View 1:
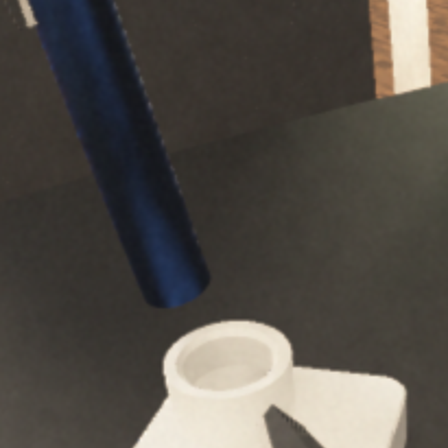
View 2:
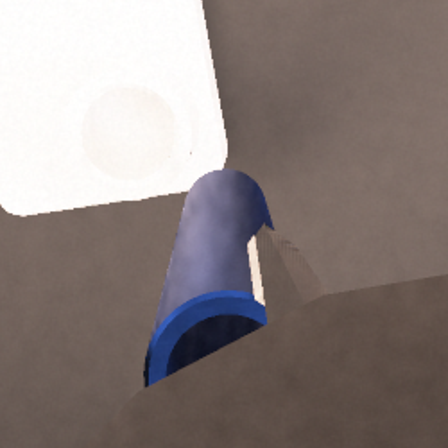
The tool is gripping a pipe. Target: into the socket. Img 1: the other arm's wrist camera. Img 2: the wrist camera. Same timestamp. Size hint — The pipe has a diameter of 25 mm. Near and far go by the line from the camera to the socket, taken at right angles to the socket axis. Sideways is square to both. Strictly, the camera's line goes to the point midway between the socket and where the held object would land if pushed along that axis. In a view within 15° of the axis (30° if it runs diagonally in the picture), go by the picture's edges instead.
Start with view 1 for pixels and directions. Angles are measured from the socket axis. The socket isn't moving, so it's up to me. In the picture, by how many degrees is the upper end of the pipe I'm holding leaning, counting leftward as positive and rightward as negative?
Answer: 8.3°

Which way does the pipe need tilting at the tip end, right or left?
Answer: Left

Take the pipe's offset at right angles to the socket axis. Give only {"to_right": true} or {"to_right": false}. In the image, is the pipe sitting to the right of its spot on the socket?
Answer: {"to_right": false}

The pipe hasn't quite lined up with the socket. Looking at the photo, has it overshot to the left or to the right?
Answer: It has overshot to the left.

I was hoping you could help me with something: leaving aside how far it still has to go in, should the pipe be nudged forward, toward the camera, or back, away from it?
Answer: forward

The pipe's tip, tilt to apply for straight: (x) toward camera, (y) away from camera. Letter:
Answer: x

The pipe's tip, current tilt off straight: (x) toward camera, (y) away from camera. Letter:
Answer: y
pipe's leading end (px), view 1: (176, 285)
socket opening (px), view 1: (227, 357)
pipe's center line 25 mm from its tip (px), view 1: (154, 227)
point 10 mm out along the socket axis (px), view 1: (222, 332)
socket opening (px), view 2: (126, 136)
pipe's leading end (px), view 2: (225, 210)
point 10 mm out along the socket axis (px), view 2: (119, 143)
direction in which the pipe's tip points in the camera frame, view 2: [0.00, 0.00, 1.00]
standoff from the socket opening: 8.9 mm
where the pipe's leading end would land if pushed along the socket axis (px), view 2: (227, 201)
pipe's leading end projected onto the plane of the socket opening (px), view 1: (180, 306)
